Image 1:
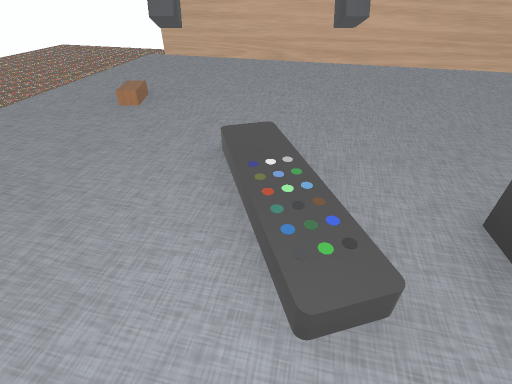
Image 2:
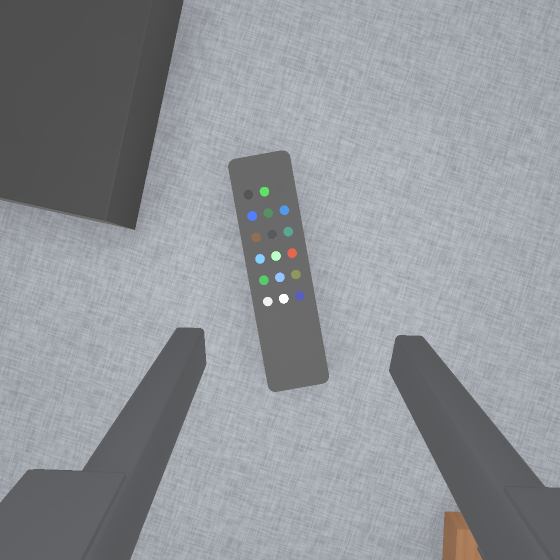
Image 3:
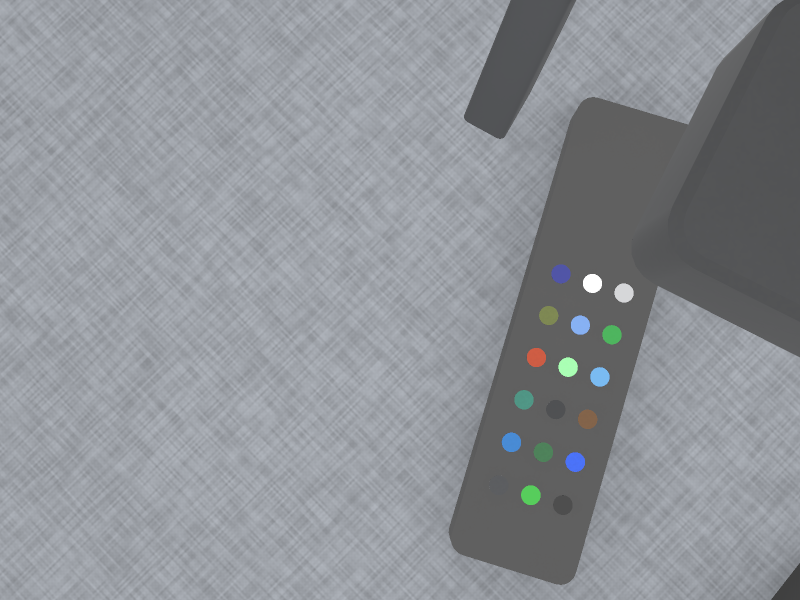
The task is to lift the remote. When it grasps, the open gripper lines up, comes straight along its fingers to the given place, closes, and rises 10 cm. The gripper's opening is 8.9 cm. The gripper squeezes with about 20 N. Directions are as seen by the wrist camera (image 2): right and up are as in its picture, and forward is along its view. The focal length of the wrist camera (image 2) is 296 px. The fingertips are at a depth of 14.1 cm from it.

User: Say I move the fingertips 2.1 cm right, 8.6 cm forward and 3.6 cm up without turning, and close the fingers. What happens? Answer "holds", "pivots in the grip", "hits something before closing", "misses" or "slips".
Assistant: hits something before closing

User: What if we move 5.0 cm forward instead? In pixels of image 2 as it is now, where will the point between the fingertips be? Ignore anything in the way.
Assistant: (293, 332)

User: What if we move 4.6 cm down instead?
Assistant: (298, 447)

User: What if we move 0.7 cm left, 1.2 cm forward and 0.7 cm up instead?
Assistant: (284, 332)
